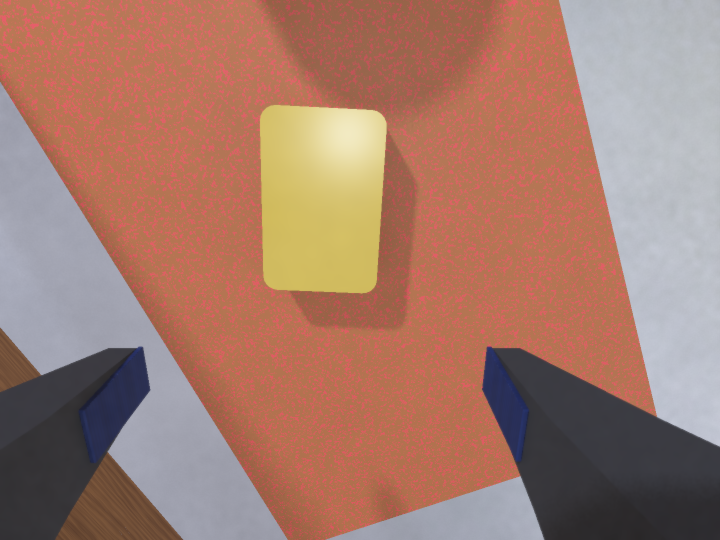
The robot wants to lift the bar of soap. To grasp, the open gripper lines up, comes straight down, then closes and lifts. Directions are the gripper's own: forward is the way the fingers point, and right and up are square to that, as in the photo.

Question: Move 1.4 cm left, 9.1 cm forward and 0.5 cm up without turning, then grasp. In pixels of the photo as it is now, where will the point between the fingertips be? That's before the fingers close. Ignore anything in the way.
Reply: [302, 251]

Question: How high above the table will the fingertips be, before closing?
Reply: 1.4 cm

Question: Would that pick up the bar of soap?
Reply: Yes.
